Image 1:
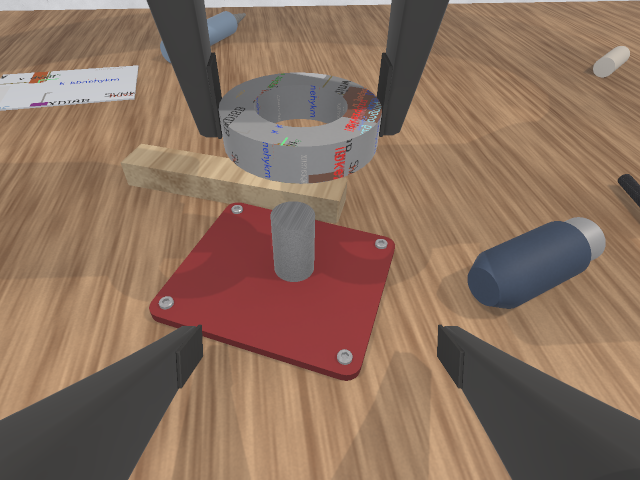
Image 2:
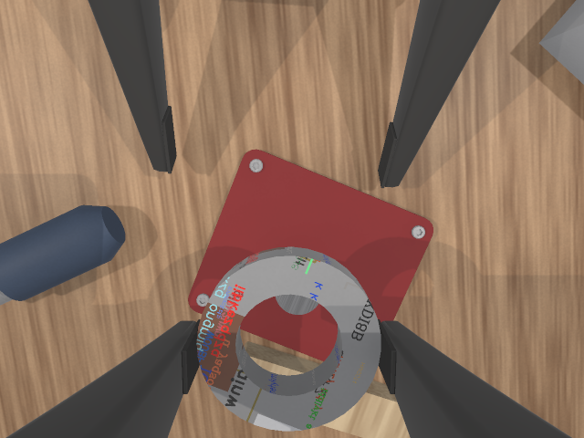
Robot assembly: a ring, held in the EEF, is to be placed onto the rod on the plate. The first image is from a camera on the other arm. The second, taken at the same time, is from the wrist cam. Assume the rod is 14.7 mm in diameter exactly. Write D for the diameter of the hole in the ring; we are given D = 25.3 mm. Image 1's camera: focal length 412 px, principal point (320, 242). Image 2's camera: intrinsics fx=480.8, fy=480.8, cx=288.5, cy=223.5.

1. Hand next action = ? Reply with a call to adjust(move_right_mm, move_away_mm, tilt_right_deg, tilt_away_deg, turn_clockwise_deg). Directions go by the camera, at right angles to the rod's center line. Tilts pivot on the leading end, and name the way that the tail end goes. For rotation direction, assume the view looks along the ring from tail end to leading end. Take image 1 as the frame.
adjust(-2.9, -2.0, 0, 0, 0)
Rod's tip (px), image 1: (292, 215)
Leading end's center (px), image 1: (301, 139)
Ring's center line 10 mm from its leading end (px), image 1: (301, 106)
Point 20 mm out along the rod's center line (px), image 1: (291, 163)
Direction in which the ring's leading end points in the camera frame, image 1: [-0.03, 0.72, 0.69]
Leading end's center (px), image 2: (289, 329)
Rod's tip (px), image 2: (298, 292)
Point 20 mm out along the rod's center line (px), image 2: (299, 313)
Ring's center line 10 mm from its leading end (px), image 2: (288, 344)
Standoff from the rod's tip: 27 mm
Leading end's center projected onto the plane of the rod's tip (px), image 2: (289, 298)
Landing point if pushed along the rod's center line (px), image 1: (301, 211)
